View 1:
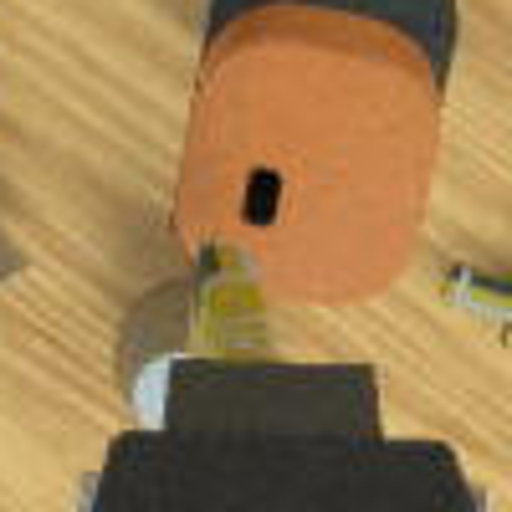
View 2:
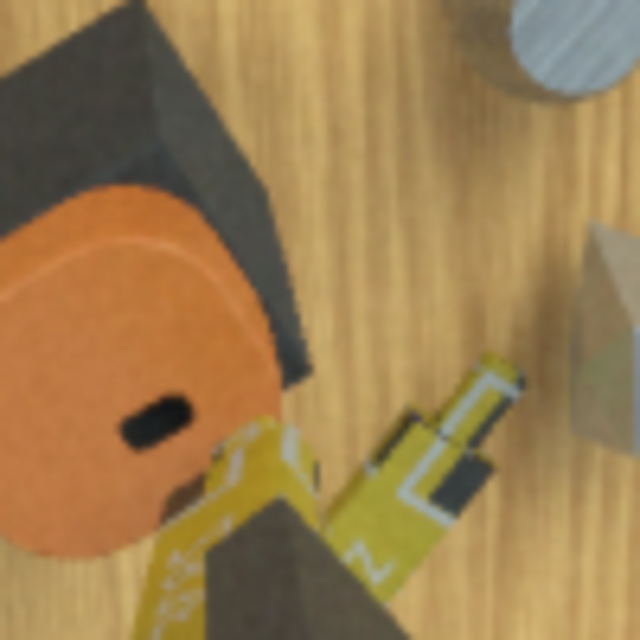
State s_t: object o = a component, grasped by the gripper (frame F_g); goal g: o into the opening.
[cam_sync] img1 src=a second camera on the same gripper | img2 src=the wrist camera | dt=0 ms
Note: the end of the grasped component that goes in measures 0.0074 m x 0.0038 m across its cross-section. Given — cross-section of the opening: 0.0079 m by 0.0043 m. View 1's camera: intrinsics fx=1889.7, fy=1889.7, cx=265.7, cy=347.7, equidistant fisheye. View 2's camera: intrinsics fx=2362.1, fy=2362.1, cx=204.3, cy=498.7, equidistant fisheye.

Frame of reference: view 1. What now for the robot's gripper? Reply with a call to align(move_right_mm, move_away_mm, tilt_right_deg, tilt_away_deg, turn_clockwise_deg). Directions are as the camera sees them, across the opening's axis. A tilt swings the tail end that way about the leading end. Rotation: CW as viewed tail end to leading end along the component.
align(4.5, -7.6, -10, 3, 4)
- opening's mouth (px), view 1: (262, 197)
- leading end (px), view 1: (210, 263)
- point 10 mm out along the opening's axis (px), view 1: (256, 228)
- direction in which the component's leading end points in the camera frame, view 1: [-0.11, -0.42, 0.90]
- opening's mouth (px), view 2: (156, 422)
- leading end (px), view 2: (248, 443)
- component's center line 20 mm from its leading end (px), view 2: (237, 514)
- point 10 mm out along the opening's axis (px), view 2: (161, 465)
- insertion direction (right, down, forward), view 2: [-0.06, -0.45, 0.89]
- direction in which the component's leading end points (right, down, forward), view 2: [0.07, -0.34, 0.94]
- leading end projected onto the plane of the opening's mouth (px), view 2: (244, 420)
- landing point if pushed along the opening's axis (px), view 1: (214, 245)

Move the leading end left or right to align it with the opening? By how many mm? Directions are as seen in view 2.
left, 8.8 mm

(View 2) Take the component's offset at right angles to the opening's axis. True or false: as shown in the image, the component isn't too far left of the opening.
True
